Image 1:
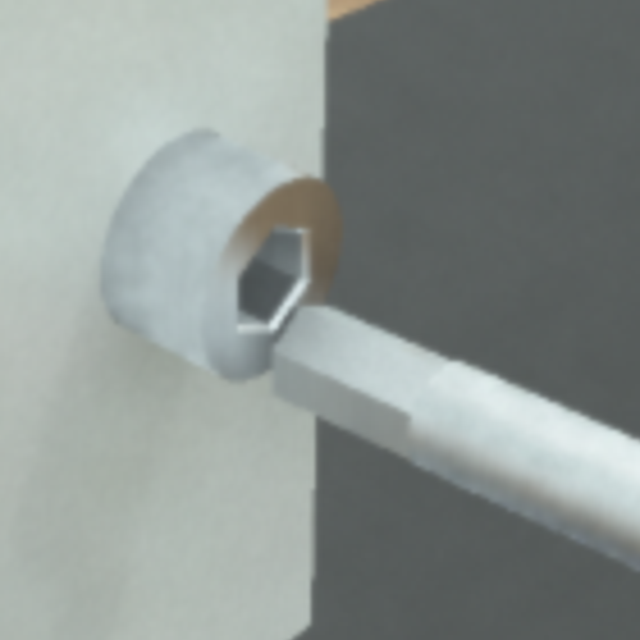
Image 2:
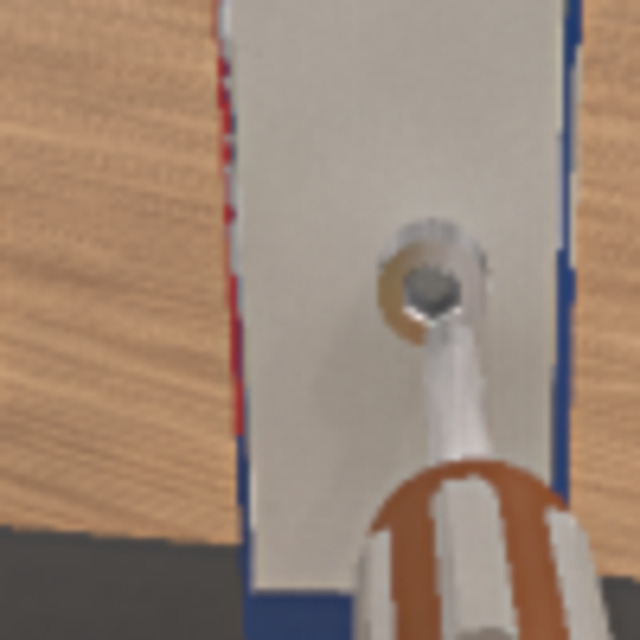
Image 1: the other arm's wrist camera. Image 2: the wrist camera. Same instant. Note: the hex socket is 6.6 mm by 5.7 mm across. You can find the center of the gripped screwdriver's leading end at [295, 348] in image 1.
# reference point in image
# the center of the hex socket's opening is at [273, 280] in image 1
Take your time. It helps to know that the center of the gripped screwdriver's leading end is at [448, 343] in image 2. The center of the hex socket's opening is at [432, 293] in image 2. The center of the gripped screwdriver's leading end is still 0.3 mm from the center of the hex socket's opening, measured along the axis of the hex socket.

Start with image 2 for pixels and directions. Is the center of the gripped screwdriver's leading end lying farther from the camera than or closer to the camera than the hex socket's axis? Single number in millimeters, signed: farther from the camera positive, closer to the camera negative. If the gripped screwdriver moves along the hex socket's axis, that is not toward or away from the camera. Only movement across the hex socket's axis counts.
6
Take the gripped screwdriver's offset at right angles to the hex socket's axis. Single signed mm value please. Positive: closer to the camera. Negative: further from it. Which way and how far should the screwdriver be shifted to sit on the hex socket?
6
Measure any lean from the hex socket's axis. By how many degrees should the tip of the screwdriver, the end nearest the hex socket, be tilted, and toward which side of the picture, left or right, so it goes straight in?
2° to the right
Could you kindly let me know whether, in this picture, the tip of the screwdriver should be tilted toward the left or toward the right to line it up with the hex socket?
The tip should be tilted toward the right.
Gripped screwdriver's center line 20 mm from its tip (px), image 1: [592, 484]
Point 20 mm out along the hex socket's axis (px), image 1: [568, 422]
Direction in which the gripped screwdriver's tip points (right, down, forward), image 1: [-0.77, -0.34, 0.54]
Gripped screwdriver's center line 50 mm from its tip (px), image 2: [468, 519]
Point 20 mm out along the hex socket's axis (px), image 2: [430, 353]
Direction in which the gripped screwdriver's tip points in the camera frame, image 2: [-0.06, -0.50, 0.87]
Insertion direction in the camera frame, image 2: [-0.02, -0.50, 0.87]
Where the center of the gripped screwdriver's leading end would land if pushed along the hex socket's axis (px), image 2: [448, 342]
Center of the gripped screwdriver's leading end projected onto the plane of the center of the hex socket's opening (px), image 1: [292, 346]
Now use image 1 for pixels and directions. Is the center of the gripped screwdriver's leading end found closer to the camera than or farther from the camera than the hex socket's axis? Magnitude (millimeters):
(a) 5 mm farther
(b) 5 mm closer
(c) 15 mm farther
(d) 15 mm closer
a
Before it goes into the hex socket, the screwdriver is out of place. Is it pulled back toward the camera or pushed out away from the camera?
Pushed out
